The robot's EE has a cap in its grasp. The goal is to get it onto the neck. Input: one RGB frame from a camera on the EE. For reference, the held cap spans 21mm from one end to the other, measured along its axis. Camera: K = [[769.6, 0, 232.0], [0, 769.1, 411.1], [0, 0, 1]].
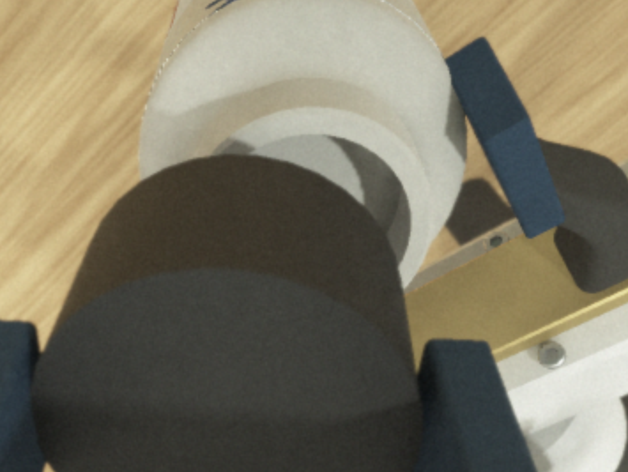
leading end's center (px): (240, 306)
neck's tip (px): (307, 235)
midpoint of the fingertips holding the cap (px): (228, 389)
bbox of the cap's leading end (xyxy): [83, 153, 401, 422]
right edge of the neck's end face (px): (428, 229)
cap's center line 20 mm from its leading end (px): (225, 429)
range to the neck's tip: 9.6 cm
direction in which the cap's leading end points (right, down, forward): [0.08, -0.66, 0.75]
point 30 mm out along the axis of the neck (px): (322, 397)
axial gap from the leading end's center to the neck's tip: 12 mm
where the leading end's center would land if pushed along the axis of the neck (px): (242, 249)
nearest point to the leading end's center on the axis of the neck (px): (312, 291)
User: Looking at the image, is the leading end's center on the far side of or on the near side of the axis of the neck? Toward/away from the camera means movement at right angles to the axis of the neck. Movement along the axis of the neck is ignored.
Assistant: far side
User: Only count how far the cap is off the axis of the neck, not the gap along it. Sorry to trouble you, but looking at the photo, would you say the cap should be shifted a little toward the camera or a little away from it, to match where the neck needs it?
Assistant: toward
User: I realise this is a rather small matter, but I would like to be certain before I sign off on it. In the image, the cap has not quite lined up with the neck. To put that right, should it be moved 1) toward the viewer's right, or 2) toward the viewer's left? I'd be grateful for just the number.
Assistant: 1
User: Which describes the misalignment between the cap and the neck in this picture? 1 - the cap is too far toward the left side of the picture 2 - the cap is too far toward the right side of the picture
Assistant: 1
